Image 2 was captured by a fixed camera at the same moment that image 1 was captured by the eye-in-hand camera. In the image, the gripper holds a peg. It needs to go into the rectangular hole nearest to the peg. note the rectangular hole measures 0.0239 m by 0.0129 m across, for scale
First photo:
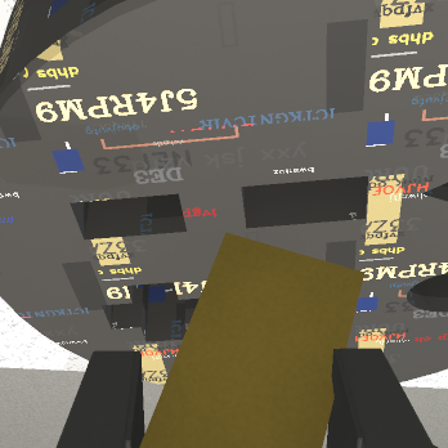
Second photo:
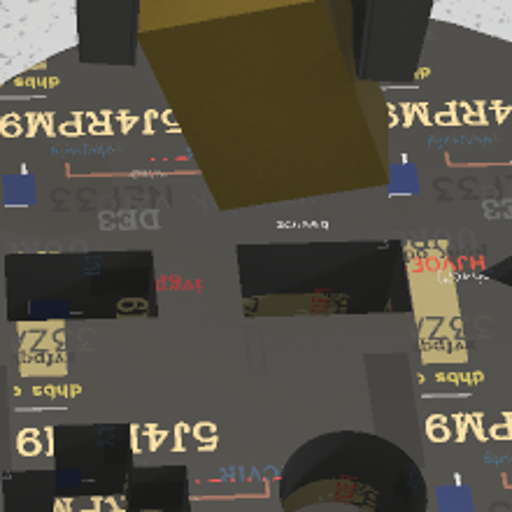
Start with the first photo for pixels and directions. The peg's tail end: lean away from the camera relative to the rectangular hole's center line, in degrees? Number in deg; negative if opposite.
0
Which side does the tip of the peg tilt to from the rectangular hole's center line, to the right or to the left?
Right
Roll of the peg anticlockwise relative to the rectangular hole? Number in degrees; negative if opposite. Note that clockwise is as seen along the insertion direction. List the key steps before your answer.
Across its tip, its midline runs from x=225, y=252 to x=359, y=291
Matched to the rectangular hole, that would run from x=225, y=256 to x=359, y=287
So it's rolled about 7° clockwise
Answer: -7
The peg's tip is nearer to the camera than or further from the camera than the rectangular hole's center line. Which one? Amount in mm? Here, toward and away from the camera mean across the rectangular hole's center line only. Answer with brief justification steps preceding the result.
The first photo: tip at x=290, y=271, rectangular hole at x=305, y=203
The second photo: tip at x=303, y=160, rectangular hole at x=323, y=278
Let g be the gap along the axis, d the offset away from the first photo's camera, and s the offset to the right in the first photo
s ≈ -4.1 mm
In the first photo it looks 11.2 mm out along the axis: 0.78 g + 0.63 d + 0.01 s = 11.2
In the second photo it looks 15.2 mm out along the axis: 0.62 g - 0.75 d + 0.24 s = 15.2
Solving: g = 19.1 mm, d = -5.8 mm
Answer: Nearer, 5.8 mm
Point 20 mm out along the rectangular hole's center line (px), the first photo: x=317, y=291
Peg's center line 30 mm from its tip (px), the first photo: x=236, y=441
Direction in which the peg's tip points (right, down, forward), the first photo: [0.33, -0.72, 0.61]
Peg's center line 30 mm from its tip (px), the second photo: x=246, y=21
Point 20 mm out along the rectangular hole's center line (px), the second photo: x=340, y=187
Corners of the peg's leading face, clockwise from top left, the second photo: x=221, y=136, x=388, y=109, x=389, y=184, x=219, y=211
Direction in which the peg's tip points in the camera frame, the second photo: [0.32, 0.44, 0.84]
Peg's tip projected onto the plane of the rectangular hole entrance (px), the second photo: x=289, y=247
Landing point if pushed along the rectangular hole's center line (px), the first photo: x=281, y=186
